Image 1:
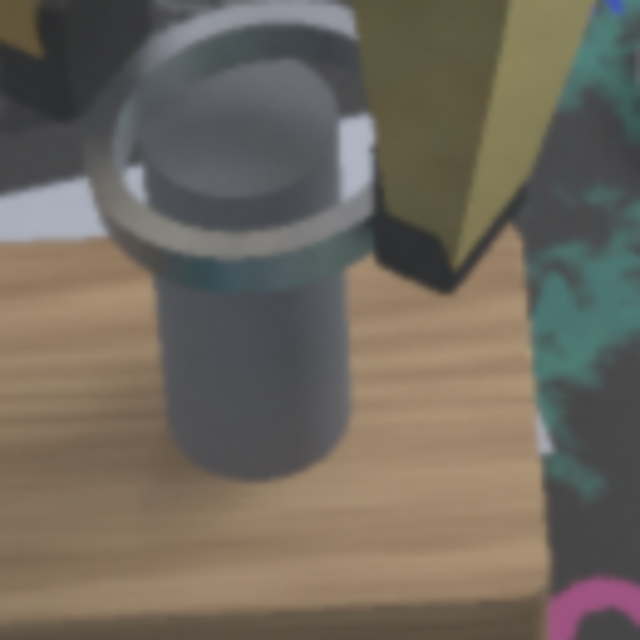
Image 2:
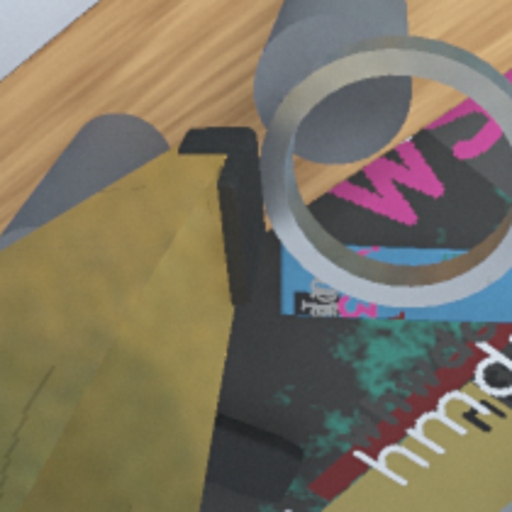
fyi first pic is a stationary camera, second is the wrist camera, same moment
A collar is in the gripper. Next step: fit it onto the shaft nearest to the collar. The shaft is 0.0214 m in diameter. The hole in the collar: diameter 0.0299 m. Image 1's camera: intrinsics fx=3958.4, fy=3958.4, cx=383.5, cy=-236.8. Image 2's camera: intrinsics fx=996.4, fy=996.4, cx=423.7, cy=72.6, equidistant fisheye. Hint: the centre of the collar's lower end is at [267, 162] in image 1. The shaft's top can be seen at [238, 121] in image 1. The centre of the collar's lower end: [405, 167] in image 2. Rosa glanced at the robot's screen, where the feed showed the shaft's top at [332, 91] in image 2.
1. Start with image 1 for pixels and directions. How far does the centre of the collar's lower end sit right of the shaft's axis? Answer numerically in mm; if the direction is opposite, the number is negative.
2.7
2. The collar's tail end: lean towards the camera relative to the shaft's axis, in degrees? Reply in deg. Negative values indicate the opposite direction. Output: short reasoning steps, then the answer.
If it were straight, the collar would be seen about 42° from end-on
It's seen about 45° from end-on
Its tail end leans 45 - 42 = 3° farther from the camera, so its leading end points closer to the camera
Final answer: -3
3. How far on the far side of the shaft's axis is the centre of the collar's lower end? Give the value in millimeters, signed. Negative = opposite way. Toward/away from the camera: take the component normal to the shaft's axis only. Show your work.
Image 1: leading end at [267, 162], shaft at [238, 121]
Image 2: leading end at [405, 167], shaft at [332, 91]
Let g be the gap along the axis, d the offset away from image 1's camera, and s the offset to the right in image 1
s ≈ 2.7 mm
In image 1 it looks -4.4 mm out along the axis: 0.68 g + 0.73 d = -4.4
In image 2 it looks 8.2 mm out along the axis: 0.34 g - 0.64 d - 0.7 s = 8.2
Solving: g = 6.7 mm, d = -12.2 mm
Final answer: -12.2
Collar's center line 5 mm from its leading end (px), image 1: [259, 128]
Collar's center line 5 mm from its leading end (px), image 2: [401, 184]
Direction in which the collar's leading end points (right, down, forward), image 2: [0.09, -0.34, 0.93]
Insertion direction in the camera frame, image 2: [-0.03, -0.31, 0.95]
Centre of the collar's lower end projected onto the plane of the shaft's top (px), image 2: [404, 147]
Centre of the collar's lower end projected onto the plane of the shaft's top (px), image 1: [270, 206]
